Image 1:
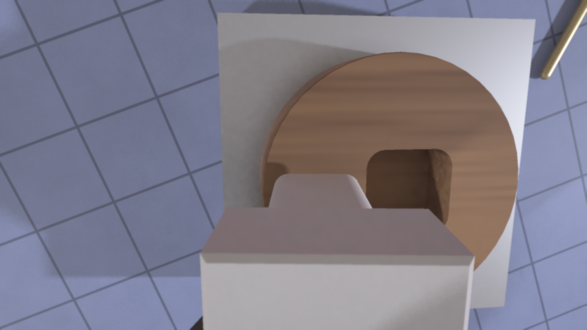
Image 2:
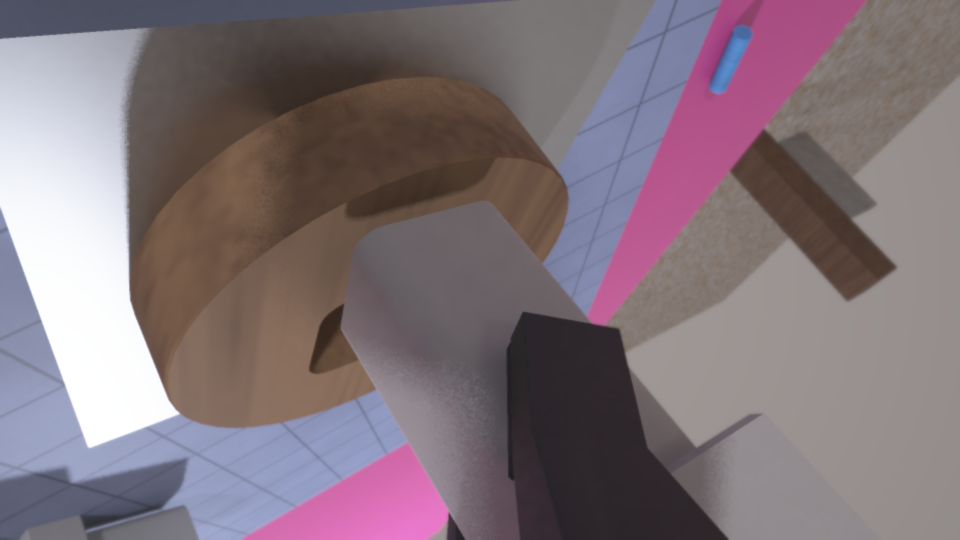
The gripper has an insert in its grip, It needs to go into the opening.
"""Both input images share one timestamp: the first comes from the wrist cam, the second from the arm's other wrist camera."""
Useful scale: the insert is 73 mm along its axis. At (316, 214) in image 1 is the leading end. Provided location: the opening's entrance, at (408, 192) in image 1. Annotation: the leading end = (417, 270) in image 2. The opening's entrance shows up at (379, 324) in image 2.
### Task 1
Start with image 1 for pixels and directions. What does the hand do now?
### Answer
Tilt the insert's tail end 8 deg right, pivoting on its leading end. Move the insert 33.4 mm right and 4.1 mm up in the image. Then slide it straight in.
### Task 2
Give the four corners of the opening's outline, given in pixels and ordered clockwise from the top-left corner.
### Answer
(367, 150), (453, 148), (447, 232), (364, 236)
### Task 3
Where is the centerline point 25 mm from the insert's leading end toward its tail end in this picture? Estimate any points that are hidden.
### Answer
(319, 246)
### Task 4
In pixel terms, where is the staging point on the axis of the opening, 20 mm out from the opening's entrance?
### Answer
(434, 210)
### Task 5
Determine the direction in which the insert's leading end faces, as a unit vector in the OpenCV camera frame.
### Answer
[0.02, -0.20, 0.98]
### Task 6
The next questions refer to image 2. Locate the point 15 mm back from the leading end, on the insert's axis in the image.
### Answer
(464, 335)
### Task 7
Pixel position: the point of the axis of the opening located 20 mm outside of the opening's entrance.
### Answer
(423, 403)
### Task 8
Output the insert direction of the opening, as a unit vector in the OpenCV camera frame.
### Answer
[-0.51, -0.78, 0.37]
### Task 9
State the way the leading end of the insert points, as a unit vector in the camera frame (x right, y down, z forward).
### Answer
[-0.54, -0.70, 0.48]
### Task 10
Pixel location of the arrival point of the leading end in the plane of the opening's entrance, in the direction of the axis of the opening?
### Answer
(396, 234)
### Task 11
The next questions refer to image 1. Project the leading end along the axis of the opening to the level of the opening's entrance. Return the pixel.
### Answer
(312, 207)
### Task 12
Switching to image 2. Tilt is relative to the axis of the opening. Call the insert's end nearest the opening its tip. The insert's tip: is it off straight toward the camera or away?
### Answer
Away, by 7°.
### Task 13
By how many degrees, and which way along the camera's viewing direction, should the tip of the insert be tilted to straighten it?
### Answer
7° toward the camera
